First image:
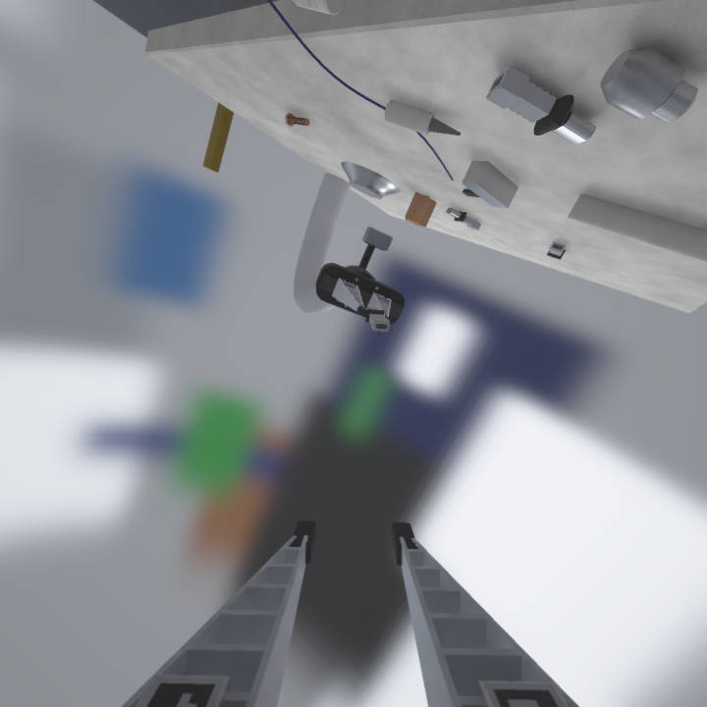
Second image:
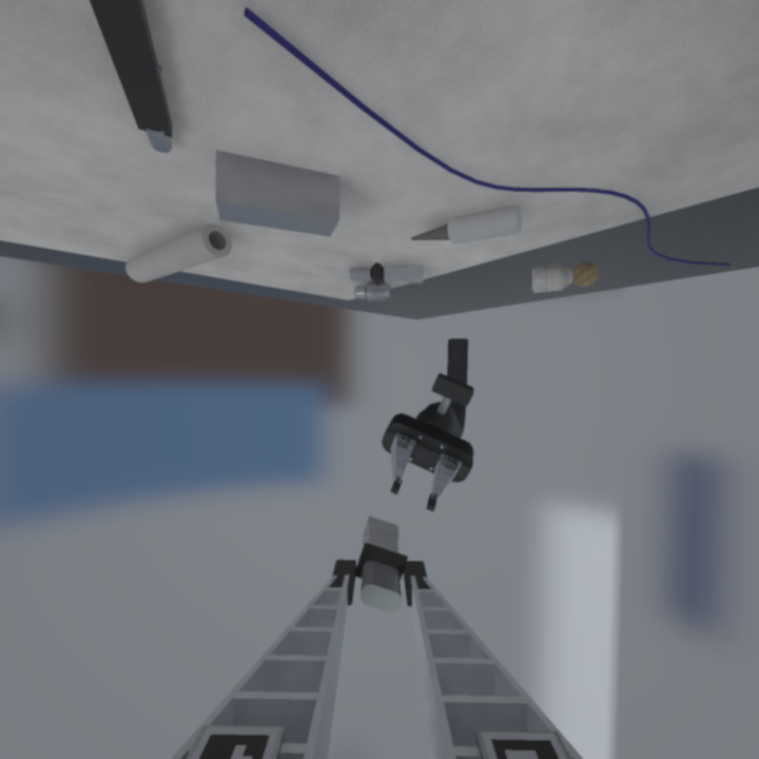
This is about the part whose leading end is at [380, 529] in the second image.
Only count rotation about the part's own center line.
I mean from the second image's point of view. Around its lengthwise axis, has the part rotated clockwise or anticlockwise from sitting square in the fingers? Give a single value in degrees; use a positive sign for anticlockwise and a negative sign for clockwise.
-17
